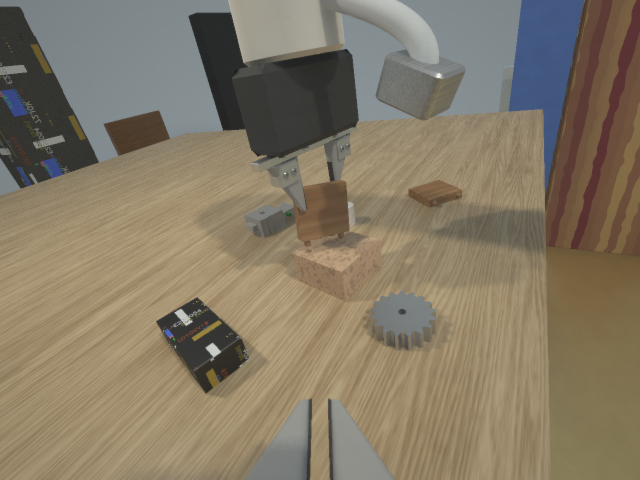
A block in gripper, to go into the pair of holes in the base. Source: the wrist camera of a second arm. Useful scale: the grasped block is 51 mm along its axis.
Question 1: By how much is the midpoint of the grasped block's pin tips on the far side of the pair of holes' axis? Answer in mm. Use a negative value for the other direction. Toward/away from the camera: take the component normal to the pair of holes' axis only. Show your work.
Bottom at (324, 241), pair of holes at (320, 242)
Gap along the axis ≈ 2.6 mm
Pushed straight in, it lands at (325, 244)
Its miss has a component of 2.7 px toward the camera
Scale that way ≈ 0.55 px/mm
Offset = 2.7 / 0.55 = 4.9 mm
Answer: -4.9

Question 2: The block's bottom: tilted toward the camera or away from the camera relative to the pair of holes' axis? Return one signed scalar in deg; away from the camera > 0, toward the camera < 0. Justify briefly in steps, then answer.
If it were straight, the block would be seen about 60° from end-on
It's seen about 70° from end-on
Its top leans 70 - 60 = 10° away from the camera, so its bottom points toward the camera
Answer: -10

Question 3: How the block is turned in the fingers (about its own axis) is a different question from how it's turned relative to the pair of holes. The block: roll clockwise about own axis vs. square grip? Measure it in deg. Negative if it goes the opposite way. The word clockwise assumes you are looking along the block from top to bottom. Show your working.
Across its bottom, its midline runs from (305, 246) to (343, 237)
Square in the fingers, that would run from (309, 248) to (338, 235)
So it's rolled about 23° clockwise
Answer: 23

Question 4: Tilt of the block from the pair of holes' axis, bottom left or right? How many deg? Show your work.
Bottom at (324, 241)
50 mm back along its center line: (319, 185)
If it were straight, that would be at (315, 189)
The difference has a component of 4.6 px right
At about 1.21 px/mm, that's 4.6 / 1.21 = 3.8 mm
Its top leans asin(3.8 / 50) = 4° that way, so its bottom points left
Answer: left, 4°

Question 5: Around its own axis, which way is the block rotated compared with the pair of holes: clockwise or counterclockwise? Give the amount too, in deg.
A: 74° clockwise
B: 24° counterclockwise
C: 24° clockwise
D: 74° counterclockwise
C

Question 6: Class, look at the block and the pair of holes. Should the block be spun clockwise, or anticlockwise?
anticlockwise

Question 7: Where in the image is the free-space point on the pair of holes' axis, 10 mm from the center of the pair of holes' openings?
(318, 232)

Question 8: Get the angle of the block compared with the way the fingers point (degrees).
11°

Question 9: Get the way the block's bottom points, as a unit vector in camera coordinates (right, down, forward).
[0.10, 0.94, 0.34]

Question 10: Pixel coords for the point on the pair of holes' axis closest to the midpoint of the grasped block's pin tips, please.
(319, 239)
